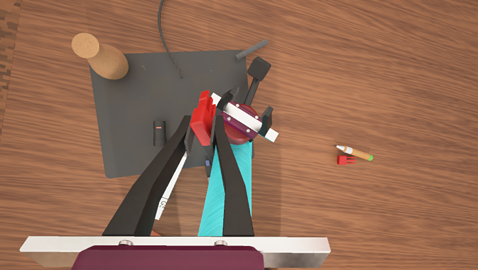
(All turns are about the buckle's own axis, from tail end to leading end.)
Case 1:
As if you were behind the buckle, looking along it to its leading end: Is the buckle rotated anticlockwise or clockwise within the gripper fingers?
Anticlockwise
